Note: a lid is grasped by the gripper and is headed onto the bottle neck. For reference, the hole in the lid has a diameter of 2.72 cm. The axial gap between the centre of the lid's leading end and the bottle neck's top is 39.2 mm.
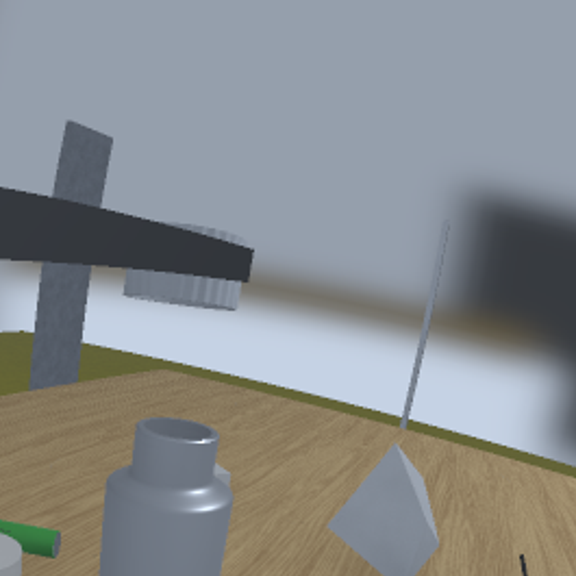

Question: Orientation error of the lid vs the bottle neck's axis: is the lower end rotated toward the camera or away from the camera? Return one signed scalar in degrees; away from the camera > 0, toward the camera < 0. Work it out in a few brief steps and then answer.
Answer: If it were straight, the lid would be seen about 88° from end-on
It's seen about 93° from end-on
Its back end leans 93 - 88 = 5° away from the camera, so its lower end points toward the camera
Answer: -5
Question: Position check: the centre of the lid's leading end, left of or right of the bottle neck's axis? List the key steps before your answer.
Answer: Lower end at (180, 302), bottle neck at (178, 428)
Gap along the axis ≈ 39.2 mm
Pushed straight on, it lands at (160, 441)
Its miss has a component of 15.9 px left
Scale that way ≈ 3.37 px/mm
Offset = 15.9 / 3.37 = 4.7 mm
Answer: left
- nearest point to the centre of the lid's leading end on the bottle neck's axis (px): (197, 302)
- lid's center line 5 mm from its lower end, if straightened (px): (183, 284)
